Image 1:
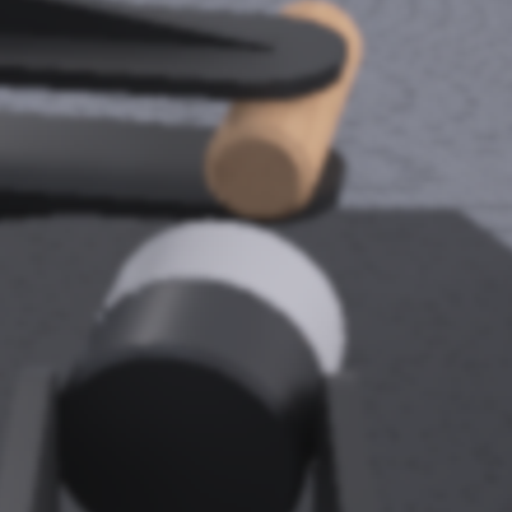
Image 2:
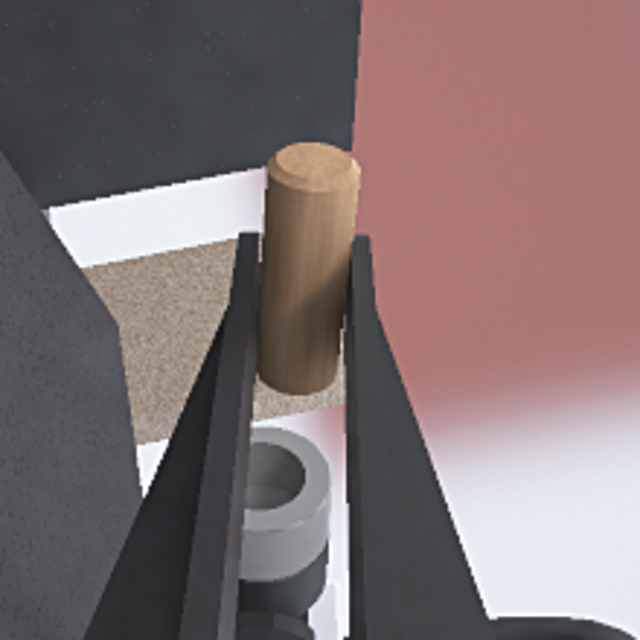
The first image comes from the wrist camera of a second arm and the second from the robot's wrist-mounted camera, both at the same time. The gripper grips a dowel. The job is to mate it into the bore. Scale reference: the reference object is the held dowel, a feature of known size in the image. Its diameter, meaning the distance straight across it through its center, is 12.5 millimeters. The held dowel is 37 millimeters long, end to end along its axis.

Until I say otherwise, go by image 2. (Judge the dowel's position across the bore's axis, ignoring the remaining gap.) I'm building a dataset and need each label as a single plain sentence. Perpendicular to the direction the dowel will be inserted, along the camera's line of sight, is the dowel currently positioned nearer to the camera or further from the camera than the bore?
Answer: It is positioned nearer to the camera.
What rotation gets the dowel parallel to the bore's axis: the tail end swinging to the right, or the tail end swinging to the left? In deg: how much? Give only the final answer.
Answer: 3 degrees left
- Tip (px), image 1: [256, 177]
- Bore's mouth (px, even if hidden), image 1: [227, 325]
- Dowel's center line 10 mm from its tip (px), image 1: [274, 136]
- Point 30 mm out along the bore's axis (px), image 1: [278, 194]
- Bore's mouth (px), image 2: [260, 475]
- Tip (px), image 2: [295, 374]
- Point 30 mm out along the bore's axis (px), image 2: [260, 331]
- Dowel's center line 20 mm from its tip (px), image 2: [305, 264]
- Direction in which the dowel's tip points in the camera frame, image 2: [-0.07, 0.85, 0.53]
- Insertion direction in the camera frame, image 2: [-0.02, 0.84, 0.54]
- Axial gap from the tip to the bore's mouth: 23.1 mm
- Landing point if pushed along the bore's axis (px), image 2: [292, 482]
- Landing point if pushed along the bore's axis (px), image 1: [214, 278]
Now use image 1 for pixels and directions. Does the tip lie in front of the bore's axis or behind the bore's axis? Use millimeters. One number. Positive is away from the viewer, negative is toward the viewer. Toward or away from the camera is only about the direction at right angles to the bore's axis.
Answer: -4.6
